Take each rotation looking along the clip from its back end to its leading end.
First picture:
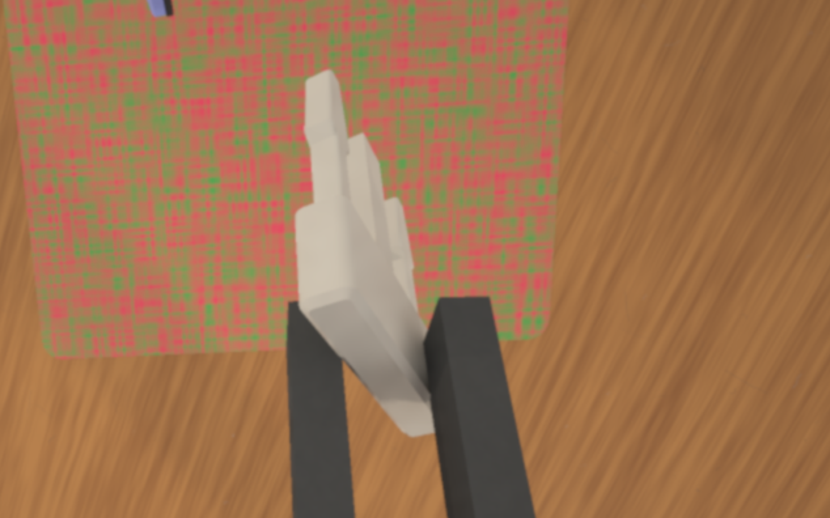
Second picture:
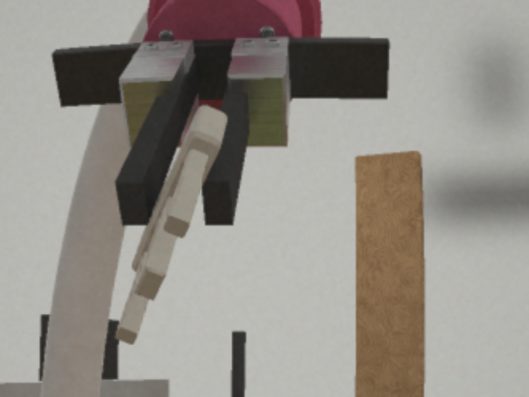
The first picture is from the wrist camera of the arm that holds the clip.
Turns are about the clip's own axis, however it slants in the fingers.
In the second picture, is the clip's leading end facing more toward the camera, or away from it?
toward

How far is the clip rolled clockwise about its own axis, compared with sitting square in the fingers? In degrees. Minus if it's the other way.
-27

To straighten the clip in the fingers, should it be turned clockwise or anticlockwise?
clockwise
